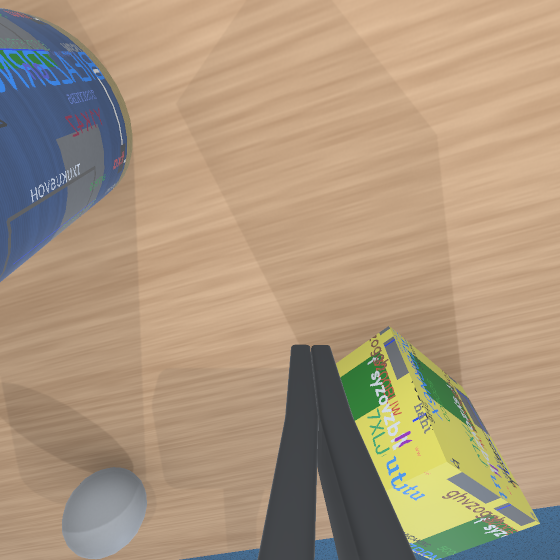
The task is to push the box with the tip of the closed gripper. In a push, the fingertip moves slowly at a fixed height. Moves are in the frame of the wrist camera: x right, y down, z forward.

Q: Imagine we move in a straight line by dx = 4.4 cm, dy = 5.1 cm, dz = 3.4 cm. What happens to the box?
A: It slides along with almost no turn.
